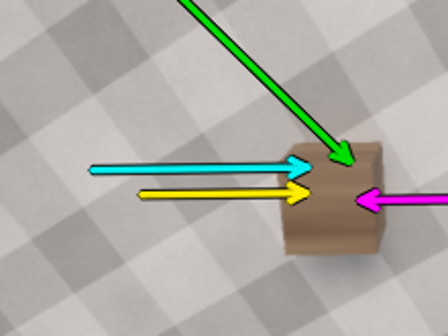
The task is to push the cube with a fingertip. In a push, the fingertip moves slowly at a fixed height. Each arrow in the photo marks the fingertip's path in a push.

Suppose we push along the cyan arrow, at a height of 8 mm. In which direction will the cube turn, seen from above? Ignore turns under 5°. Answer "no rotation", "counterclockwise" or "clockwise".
clockwise

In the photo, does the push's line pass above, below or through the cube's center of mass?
Above it

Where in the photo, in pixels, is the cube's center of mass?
(334, 197)

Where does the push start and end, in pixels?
From (92, 170) to (306, 167)
